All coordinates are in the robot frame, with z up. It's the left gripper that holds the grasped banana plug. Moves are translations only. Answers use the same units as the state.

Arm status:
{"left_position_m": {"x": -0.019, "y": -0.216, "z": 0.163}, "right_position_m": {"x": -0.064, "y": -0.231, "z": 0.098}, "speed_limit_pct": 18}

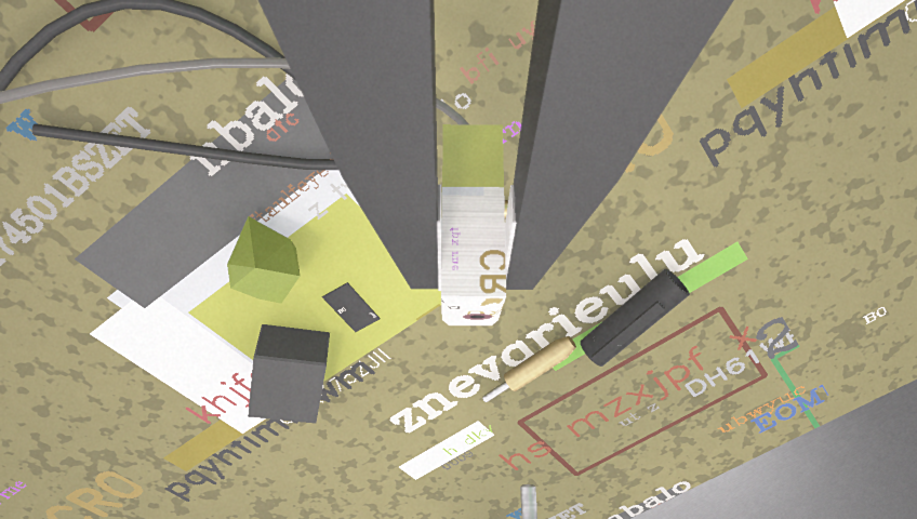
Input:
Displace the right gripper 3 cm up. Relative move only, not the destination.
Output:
{"x": 0.000, "y": 0.000, "z": 0.030}
